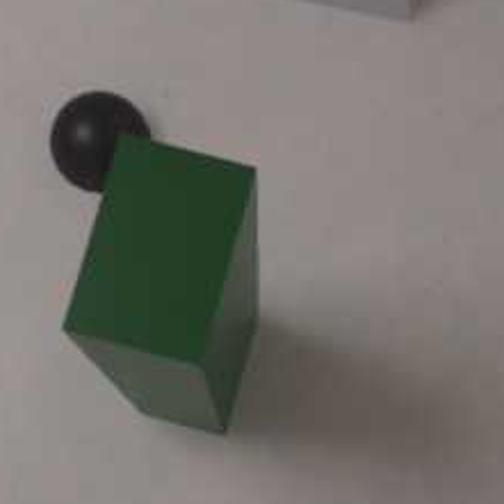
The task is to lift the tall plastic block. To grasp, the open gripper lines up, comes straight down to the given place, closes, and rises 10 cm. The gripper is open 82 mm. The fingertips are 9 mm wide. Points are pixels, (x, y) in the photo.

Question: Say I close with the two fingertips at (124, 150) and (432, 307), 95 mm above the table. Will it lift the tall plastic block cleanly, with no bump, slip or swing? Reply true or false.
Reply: false
